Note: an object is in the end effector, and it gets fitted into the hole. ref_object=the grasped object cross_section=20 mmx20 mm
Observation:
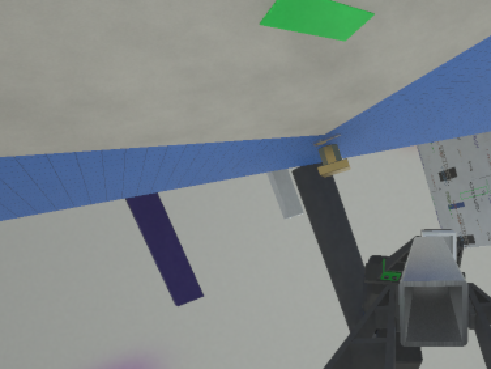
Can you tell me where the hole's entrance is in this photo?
[439, 249]

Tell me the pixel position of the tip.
[428, 251]

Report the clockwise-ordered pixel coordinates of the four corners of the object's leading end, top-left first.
[413, 236], [443, 236], [443, 265], [414, 265]

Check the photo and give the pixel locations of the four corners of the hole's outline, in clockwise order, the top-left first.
[425, 236], [452, 235], [452, 262], [426, 262]

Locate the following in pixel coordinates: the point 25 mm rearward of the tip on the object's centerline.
[429, 257]

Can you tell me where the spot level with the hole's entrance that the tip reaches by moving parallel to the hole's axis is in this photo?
[427, 246]

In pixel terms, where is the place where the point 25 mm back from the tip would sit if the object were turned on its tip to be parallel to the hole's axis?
[430, 257]

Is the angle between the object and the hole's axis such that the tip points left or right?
Right

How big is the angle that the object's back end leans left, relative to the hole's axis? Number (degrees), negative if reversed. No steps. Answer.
2.3

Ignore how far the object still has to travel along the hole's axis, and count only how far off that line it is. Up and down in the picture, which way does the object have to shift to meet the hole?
Down

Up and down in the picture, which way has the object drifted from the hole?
Up

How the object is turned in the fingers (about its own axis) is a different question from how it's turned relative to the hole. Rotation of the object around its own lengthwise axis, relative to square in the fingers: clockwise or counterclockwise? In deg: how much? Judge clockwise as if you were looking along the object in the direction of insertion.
0.0°

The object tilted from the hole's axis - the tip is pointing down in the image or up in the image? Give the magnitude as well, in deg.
Up, 0.1°
